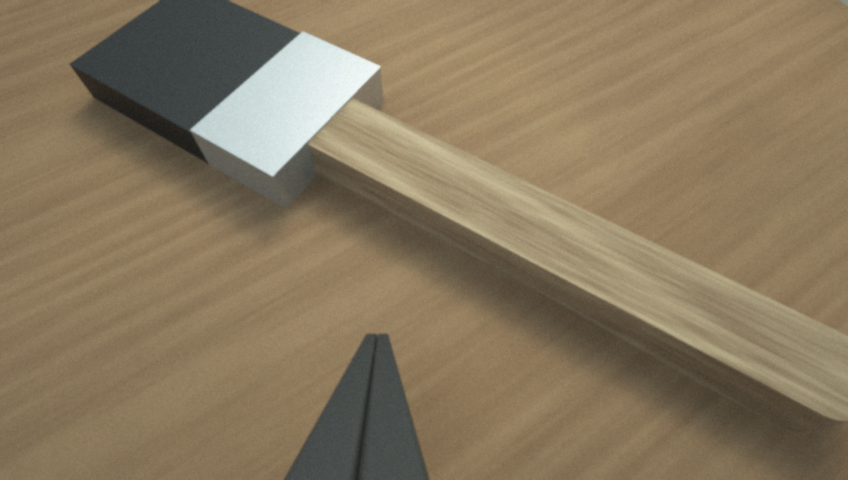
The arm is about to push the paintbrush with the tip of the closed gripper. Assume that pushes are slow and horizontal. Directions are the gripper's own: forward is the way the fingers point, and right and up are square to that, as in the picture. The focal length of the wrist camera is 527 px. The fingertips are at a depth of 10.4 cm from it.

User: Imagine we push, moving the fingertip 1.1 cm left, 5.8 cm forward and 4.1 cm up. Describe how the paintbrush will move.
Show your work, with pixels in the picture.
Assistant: The push goes from (378, 349) to (344, 93).
In the picture, it goes mostly up.
The center of mass is at (356, 147).
The push's line passes through the center of mass.
Pushing up, through the center of mass, slides it with almost no turn.
Answer: It slides along with almost no turn.
